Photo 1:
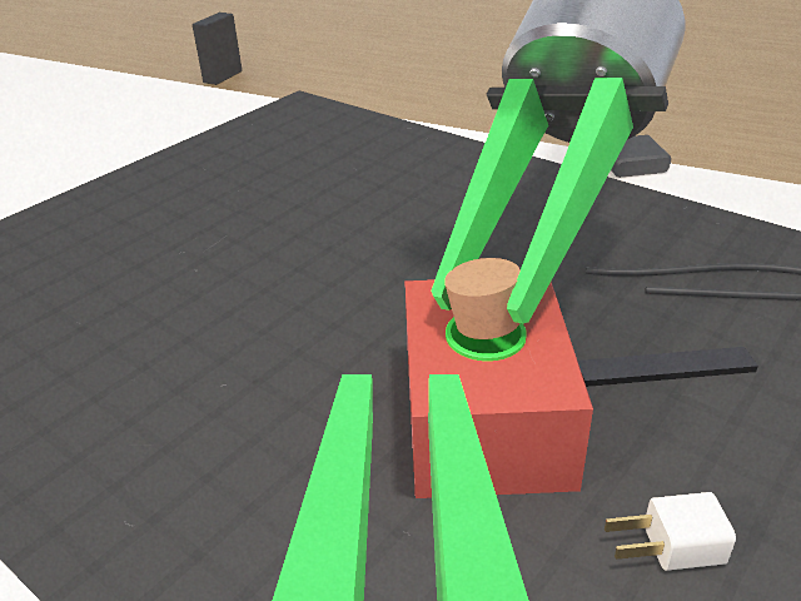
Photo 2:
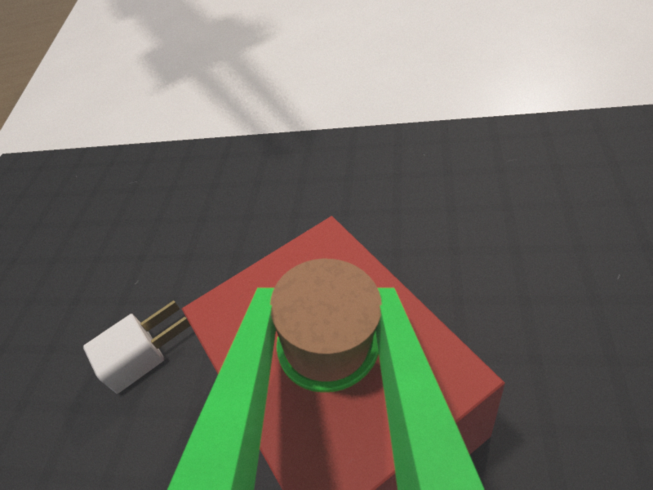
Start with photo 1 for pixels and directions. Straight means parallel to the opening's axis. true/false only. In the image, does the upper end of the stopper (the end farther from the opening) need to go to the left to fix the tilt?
false
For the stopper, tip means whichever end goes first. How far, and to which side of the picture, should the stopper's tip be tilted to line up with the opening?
9° to the left
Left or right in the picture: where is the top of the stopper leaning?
Left
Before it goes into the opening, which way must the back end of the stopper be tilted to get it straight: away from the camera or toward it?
The back end must be tilted 5° toward the camera.
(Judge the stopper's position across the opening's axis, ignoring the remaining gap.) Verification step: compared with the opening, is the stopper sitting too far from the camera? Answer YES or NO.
YES
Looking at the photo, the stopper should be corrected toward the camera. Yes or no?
Yes
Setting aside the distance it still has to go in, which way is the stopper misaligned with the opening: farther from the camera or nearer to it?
Farther
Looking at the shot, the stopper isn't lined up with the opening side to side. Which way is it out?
Right
